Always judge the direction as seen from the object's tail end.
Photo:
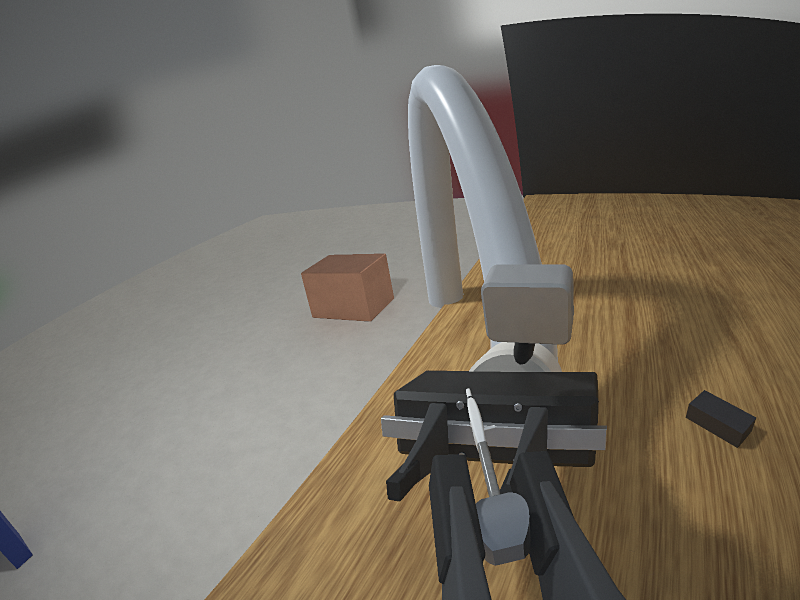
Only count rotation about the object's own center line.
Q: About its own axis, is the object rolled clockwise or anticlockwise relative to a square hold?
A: anticlockwise
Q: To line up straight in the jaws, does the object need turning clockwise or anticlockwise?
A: clockwise
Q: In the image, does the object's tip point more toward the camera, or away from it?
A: away
